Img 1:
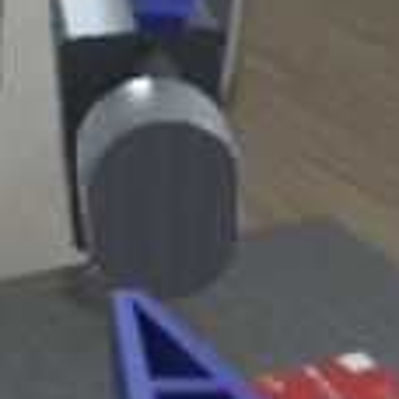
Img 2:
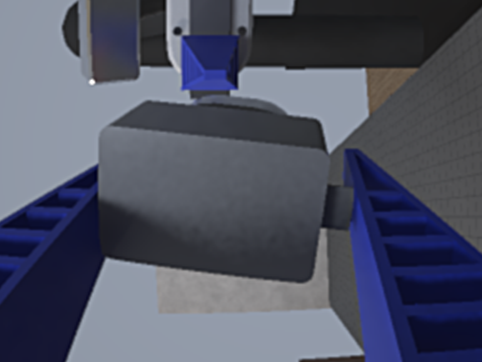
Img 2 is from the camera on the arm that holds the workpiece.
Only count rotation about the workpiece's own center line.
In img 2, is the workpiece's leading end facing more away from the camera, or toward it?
away
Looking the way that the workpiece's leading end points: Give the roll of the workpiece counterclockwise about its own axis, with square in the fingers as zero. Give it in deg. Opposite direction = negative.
-6.6
